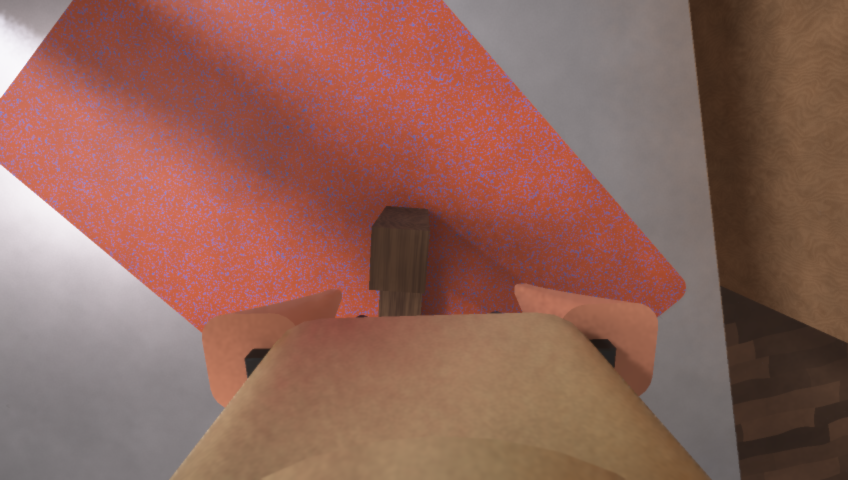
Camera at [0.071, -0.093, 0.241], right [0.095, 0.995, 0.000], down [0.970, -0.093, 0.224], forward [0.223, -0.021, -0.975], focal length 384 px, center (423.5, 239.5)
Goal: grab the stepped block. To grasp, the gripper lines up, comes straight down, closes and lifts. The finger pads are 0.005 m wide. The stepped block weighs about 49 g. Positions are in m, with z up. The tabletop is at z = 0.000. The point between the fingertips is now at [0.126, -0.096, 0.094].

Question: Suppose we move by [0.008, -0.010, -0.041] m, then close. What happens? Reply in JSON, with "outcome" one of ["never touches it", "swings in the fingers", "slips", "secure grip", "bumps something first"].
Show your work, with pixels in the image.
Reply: Open fingertips: [340, 283] and [477, 279]
Their height above the table: 0.053 m
Way in: clear.
The fingers overlap it by 0.016 m from their tips.
Width at the pads: 0.027 m
Once gripped, the pads press on it about 15° from head-on.
Weight: about 49 g
Center of mass: [402, 265], 0.001 m horizontally from the middle of where it's gripped
The pads can hold that.
Answer: {"outcome": "secure grip"}

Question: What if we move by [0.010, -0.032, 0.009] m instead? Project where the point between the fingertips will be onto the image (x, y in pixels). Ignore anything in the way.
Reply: [348, 332]

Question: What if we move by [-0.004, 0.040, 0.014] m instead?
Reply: [535, 285]

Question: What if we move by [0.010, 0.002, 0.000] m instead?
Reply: [435, 313]

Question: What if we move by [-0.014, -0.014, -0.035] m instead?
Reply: [396, 241]
